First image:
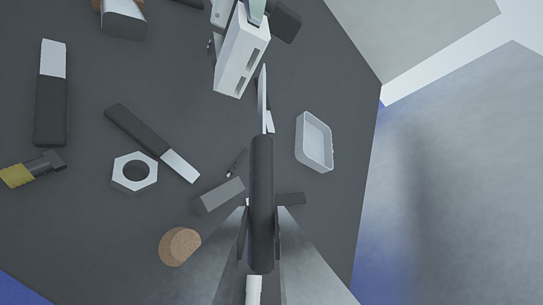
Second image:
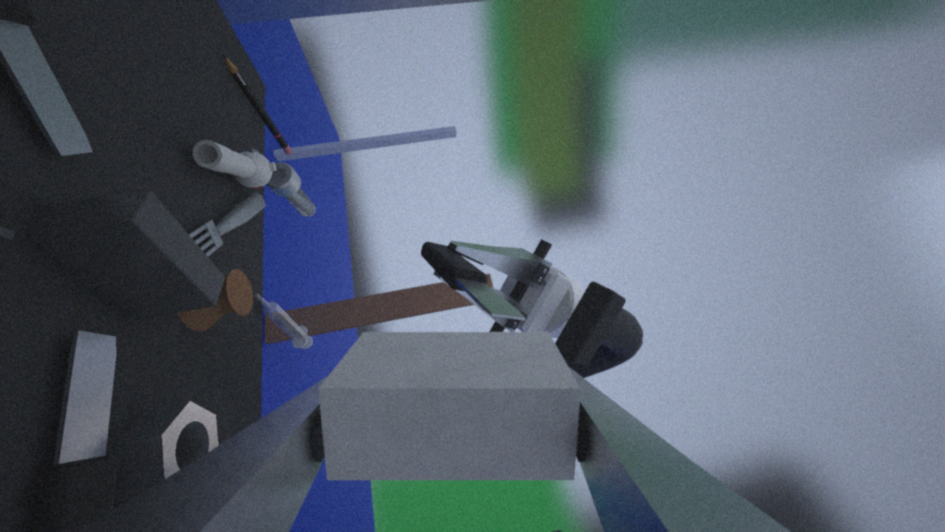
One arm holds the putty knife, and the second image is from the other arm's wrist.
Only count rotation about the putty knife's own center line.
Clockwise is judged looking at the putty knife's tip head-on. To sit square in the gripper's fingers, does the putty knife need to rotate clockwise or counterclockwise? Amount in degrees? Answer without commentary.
14.2° clockwise
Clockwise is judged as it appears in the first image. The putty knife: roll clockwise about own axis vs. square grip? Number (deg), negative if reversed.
14.2
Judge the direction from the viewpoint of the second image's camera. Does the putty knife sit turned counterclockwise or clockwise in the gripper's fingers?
counterclockwise
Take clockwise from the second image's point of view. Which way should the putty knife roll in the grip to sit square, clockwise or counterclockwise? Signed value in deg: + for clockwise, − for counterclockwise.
14.2
